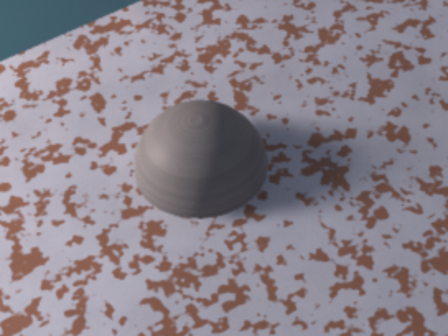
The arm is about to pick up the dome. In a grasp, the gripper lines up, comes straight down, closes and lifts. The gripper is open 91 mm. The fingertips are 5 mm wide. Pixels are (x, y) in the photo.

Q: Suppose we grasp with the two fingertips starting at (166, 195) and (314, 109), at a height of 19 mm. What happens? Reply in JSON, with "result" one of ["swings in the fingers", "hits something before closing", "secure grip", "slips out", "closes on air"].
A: {"result": "slips out"}
